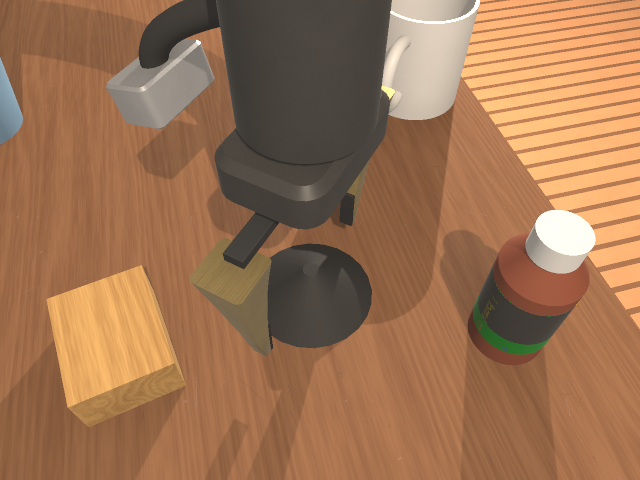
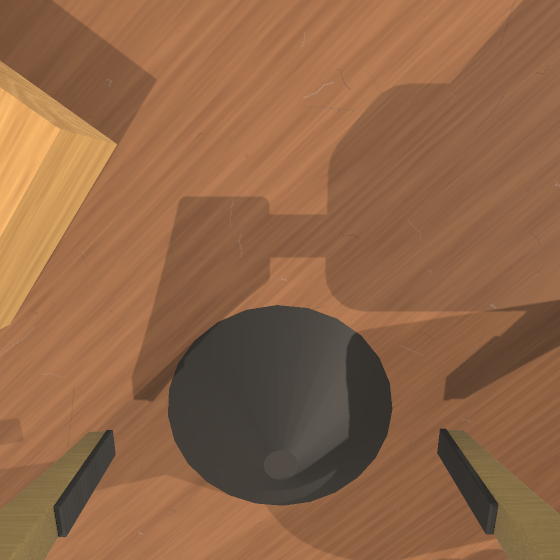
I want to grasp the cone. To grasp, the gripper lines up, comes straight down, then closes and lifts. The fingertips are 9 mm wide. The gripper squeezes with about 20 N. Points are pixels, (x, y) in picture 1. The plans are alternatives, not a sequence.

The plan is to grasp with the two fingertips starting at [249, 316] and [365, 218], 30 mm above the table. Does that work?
No

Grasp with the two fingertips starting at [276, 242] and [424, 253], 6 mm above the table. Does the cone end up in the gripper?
No
